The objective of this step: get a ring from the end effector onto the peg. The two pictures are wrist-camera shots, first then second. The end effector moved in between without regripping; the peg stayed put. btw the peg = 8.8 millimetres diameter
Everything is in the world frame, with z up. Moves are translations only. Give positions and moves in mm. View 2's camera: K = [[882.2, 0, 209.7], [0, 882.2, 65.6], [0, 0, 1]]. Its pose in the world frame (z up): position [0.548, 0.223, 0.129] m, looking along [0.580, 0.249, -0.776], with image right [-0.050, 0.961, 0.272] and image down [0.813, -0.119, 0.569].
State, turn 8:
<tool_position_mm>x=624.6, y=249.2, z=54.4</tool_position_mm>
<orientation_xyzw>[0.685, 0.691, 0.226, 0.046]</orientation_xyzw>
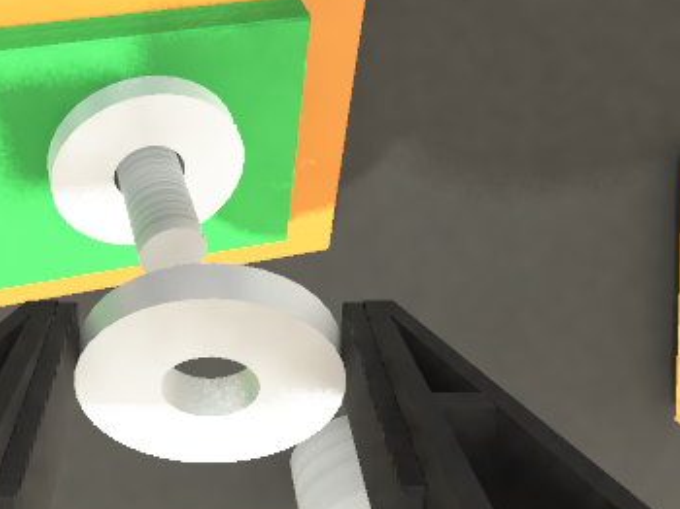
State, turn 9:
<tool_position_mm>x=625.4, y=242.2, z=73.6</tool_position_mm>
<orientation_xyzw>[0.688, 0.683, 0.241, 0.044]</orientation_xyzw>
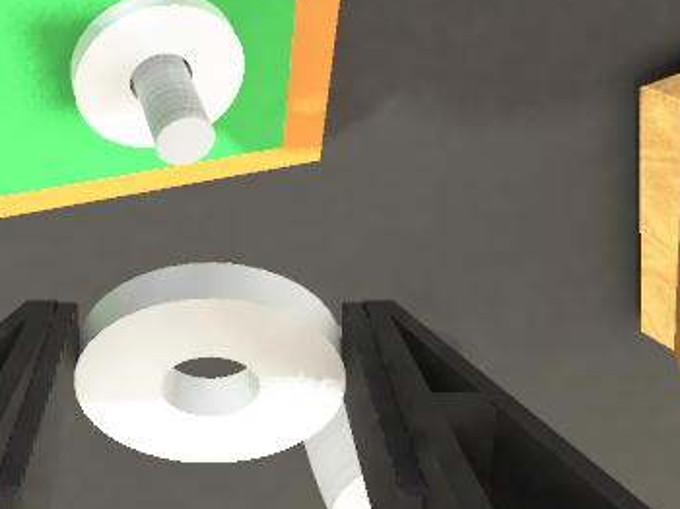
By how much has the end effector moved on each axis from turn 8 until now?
x=0.8, y=-7.0, z=19.2

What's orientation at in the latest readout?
[0.688, 0.683, 0.241, 0.044]

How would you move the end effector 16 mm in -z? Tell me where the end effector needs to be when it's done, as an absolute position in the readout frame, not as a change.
x=625.4, y=242.2, z=57.6
